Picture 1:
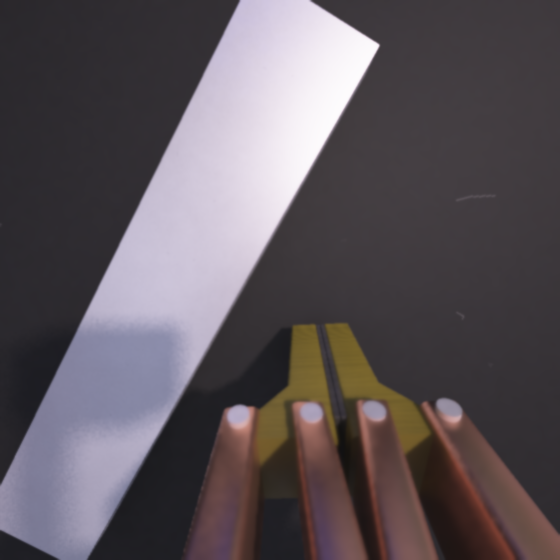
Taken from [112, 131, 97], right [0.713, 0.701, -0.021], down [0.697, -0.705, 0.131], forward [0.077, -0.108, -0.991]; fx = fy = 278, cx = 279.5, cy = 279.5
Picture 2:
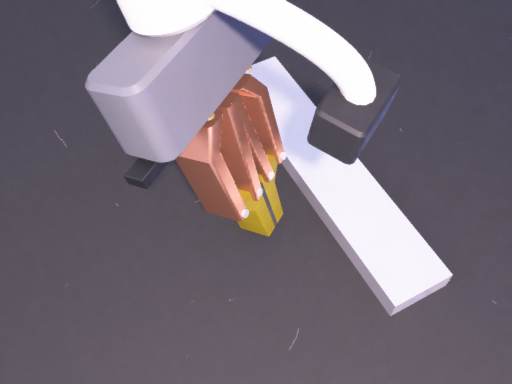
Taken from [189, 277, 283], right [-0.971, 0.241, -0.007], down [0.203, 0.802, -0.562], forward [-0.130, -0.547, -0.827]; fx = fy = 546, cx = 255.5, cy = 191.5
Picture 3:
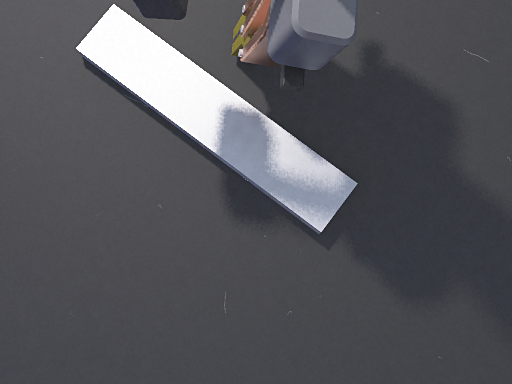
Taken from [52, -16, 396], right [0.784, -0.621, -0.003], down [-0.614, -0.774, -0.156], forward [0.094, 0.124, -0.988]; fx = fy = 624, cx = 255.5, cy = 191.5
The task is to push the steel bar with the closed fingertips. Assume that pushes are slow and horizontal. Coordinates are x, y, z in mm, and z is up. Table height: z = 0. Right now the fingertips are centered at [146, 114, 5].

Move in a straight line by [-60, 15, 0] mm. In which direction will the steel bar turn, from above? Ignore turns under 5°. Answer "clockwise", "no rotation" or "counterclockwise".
counterclockwise

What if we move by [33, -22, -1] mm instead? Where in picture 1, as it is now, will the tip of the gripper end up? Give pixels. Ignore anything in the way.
[340, 451]
